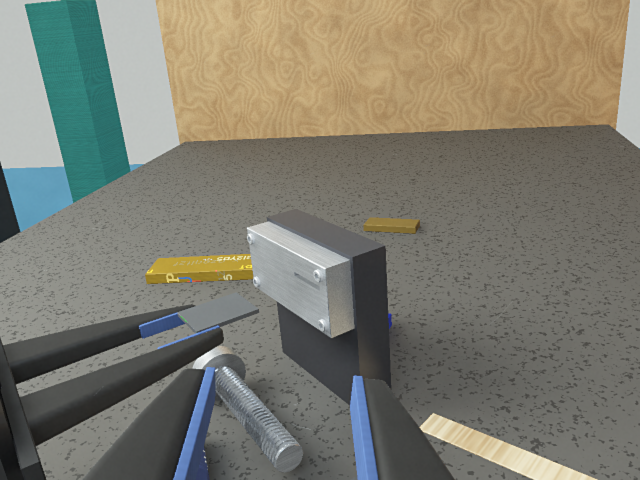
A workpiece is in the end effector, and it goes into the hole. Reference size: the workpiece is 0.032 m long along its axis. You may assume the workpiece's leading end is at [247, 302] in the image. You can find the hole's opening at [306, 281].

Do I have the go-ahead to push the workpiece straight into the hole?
Yes. It's lined up and straight, so push it straight in.

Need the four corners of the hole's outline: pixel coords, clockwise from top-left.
[293, 271], [319, 286], [320, 290], [294, 276]

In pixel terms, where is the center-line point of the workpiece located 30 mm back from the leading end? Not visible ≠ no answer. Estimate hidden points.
[190, 322]

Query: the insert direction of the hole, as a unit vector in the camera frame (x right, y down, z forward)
[0.83, -0.27, 0.49]

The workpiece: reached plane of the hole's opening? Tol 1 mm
no

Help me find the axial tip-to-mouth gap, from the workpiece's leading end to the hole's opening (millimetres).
34.6 mm
